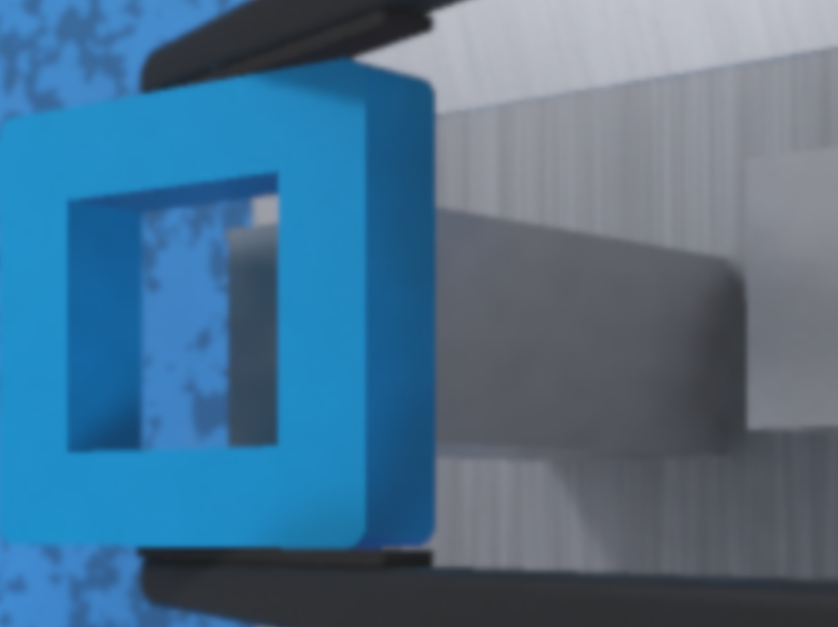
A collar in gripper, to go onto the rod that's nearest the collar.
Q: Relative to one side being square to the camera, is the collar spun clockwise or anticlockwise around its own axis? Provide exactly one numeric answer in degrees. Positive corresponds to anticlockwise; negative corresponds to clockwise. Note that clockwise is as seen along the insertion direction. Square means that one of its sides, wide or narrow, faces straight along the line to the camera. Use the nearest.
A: 8.6
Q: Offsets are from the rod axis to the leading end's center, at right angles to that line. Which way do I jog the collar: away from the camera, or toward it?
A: toward
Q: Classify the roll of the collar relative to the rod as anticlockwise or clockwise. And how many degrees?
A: clockwise, 0.5 deg
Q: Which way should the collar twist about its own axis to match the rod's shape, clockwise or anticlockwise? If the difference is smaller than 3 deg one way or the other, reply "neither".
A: neither
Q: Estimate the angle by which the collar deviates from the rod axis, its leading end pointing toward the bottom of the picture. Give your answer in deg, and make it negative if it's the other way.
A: 0.2
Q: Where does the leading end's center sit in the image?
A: x=243, y=325
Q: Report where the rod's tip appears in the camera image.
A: x=319, y=331
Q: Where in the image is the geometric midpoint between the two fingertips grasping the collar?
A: x=158, y=330
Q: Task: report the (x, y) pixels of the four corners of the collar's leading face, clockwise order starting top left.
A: x=74, y=134, x=438, y=74, x=438, y=546, x=74, y=543
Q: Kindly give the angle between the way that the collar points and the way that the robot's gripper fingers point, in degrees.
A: 67.2 deg
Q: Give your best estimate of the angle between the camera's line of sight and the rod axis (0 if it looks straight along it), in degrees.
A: 35.8 deg
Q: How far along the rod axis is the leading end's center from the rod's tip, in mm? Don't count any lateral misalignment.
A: 9.2 mm
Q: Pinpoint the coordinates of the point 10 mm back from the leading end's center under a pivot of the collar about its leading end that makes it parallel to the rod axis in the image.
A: x=164, y=318
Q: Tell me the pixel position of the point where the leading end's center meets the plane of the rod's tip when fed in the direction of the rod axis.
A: x=310, y=332
